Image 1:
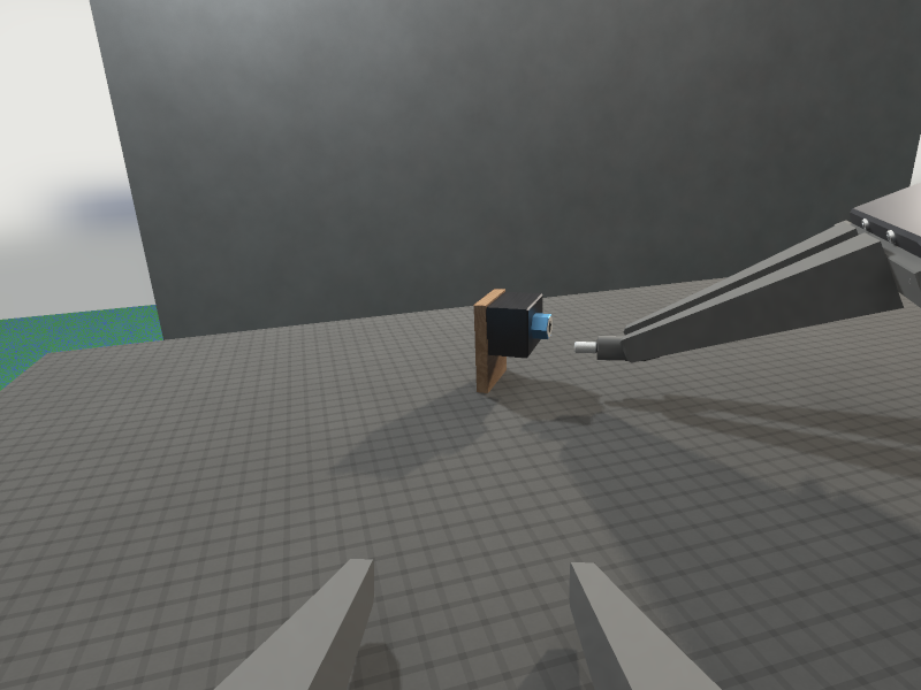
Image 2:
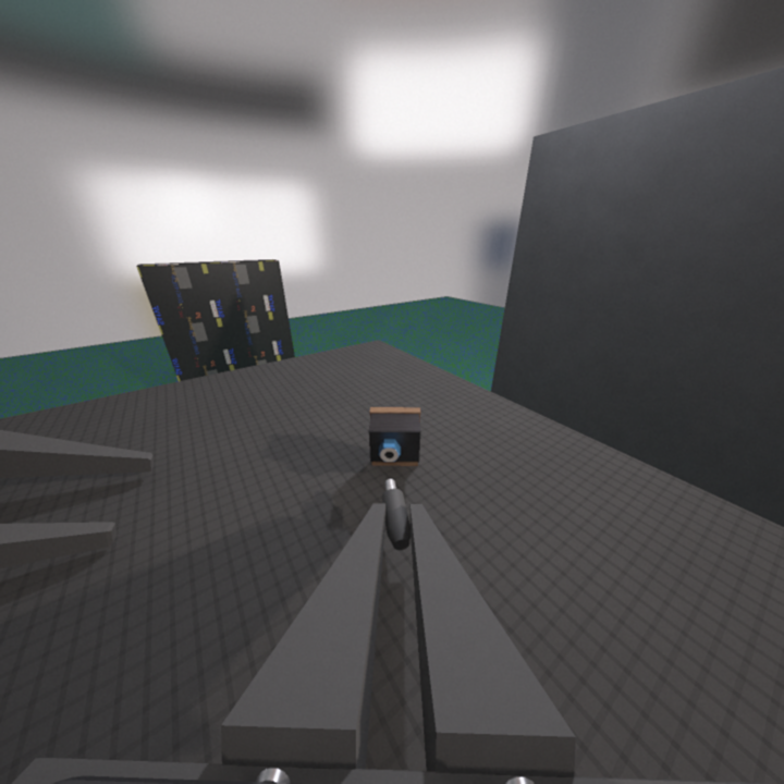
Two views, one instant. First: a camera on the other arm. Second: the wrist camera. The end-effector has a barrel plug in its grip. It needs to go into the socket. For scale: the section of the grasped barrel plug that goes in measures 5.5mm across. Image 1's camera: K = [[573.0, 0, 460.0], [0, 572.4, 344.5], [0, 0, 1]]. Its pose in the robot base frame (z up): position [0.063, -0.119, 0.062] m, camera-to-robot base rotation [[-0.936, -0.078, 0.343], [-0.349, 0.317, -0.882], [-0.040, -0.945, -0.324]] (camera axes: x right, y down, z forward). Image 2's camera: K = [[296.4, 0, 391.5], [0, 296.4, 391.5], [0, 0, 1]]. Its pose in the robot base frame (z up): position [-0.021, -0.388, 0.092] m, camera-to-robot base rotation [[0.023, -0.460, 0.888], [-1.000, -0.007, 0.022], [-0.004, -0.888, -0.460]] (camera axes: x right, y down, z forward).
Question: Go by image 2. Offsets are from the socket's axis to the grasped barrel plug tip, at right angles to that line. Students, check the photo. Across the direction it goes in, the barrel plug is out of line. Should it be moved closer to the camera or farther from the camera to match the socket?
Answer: Closer
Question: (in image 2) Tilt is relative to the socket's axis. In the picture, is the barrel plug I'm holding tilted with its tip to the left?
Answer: Yes
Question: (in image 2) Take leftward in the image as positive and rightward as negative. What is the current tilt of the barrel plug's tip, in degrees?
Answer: 10°
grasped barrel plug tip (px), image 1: (574, 347)
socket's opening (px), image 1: (549, 326)
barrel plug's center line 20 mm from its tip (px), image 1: (616, 348)
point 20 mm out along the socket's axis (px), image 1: (591, 329)
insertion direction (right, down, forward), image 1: [-0.94, -0.08, 0.34]
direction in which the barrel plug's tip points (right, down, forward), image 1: [-0.98, -0.03, 0.19]
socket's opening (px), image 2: (389, 454)
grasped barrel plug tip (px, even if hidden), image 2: (389, 481)
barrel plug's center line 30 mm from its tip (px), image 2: (398, 526)
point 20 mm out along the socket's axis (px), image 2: (388, 479)
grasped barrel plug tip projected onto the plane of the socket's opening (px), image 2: (390, 467)
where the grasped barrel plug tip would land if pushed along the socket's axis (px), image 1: (549, 345)
